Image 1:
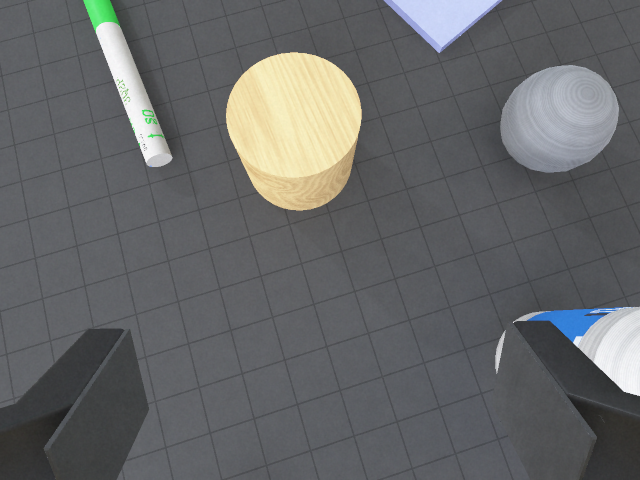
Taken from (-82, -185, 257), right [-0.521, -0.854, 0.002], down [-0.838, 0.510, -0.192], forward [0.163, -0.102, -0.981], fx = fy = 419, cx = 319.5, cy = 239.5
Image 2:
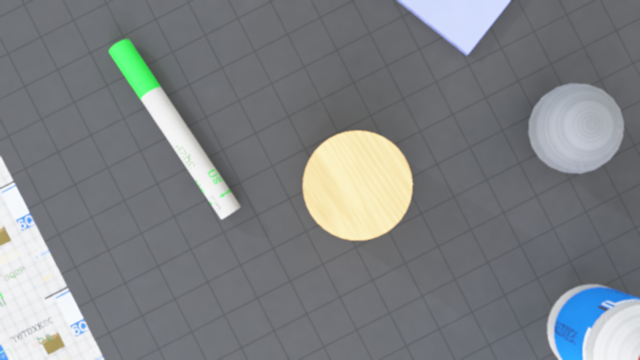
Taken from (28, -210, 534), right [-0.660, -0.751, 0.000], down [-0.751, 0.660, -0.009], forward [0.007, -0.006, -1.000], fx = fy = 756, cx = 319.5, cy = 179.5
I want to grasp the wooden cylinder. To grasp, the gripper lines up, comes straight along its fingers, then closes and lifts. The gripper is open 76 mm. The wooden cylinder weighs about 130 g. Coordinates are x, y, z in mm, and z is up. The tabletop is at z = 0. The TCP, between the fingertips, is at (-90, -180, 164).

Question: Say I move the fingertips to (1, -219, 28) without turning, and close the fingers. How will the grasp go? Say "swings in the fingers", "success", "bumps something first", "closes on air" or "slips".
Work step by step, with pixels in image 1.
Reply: Open fingertips: (227, 167) and (359, 164)
Their height above the table: 28 mm
Way in: clear.
The fingers overlap it by 38 mm from their tips.
Width at the pads: 66 mm
Once gripped, the pads press on it about 15° from head-on.
Weight: about 130 g
Center of mass: (297, 139)
The pads can hold that.
Answer: success
